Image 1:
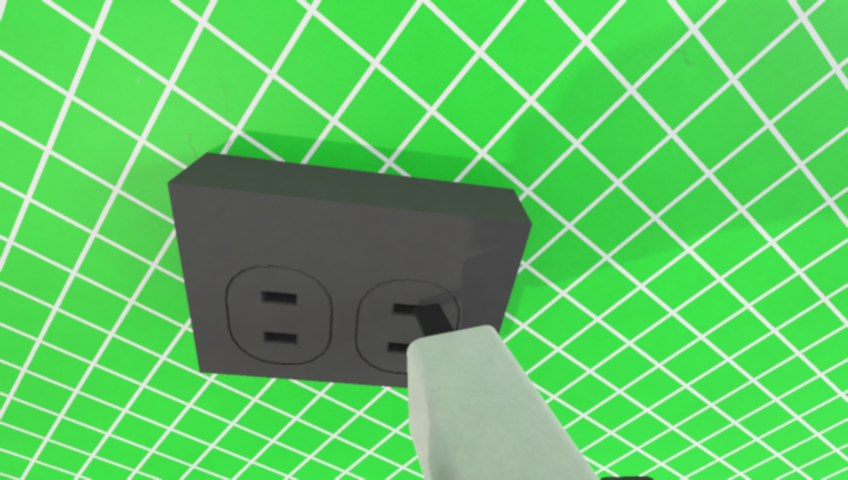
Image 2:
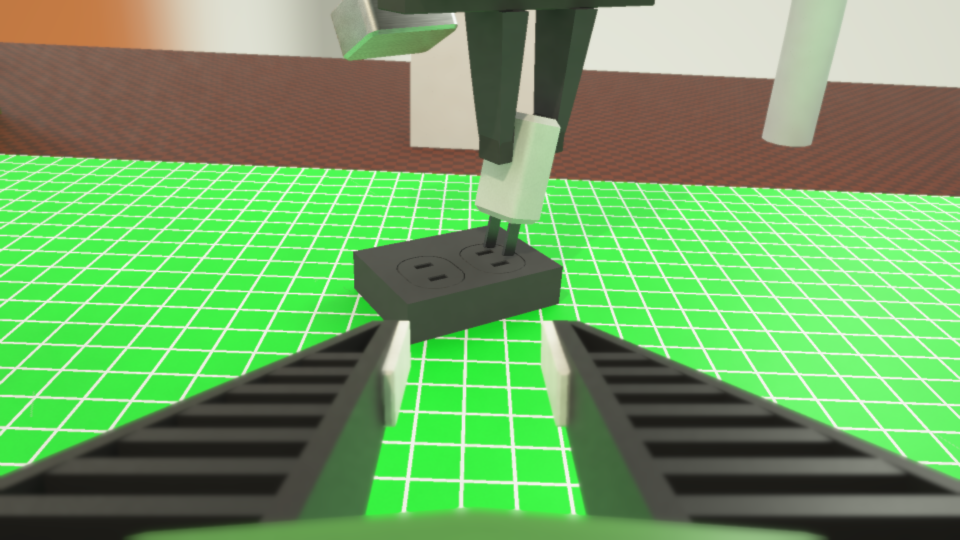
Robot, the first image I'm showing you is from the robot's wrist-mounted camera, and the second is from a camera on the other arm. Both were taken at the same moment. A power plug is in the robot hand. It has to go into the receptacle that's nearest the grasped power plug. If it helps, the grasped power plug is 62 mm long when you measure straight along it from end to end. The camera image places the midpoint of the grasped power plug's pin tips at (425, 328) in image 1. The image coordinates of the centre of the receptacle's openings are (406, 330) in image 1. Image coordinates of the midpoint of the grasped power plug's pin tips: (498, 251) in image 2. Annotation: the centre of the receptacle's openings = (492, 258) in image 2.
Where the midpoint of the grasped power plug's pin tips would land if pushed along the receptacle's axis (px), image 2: (497, 254)
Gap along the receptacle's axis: 1 mm
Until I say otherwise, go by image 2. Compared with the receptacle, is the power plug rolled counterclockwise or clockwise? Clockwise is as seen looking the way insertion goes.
Counterclockwise
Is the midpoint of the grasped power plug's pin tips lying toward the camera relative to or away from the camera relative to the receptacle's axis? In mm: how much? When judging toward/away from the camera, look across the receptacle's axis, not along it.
4 mm away
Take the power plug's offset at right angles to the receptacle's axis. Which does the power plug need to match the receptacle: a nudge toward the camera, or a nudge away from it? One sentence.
It needs a nudge toward the camera.
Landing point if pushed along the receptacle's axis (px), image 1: (425, 324)
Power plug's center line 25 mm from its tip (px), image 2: (509, 197)
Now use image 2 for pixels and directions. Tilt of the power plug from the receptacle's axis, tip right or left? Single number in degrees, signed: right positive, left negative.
-8.4
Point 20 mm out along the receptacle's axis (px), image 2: (494, 216)
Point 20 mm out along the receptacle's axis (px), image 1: (405, 397)
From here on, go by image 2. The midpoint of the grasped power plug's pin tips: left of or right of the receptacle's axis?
Right
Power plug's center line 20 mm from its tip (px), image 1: (454, 388)
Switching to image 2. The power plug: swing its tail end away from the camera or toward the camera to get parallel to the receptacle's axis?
Toward
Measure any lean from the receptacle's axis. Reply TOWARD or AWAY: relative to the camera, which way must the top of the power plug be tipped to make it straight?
TOWARD
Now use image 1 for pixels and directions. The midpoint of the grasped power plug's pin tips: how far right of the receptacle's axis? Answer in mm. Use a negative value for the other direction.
5
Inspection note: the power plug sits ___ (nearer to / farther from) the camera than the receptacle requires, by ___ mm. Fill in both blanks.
Nearer to, 2 mm
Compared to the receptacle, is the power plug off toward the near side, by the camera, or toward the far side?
Toward the near side, 2 mm.
